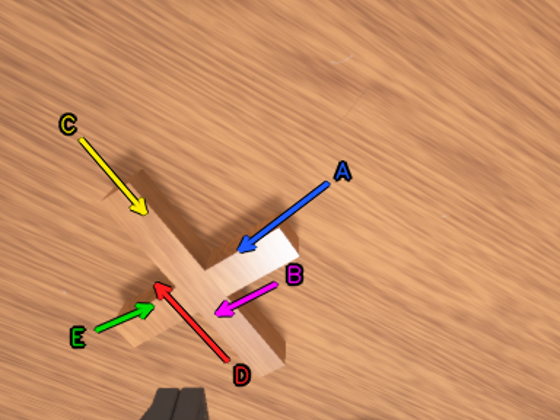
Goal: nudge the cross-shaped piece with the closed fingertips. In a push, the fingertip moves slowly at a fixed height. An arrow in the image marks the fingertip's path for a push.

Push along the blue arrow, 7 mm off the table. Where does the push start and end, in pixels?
From (327, 183) to (240, 249)

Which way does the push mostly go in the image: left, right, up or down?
left

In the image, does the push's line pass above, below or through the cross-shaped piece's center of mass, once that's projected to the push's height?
Through it

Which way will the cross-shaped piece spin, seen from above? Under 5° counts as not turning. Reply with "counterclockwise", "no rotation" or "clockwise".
no rotation
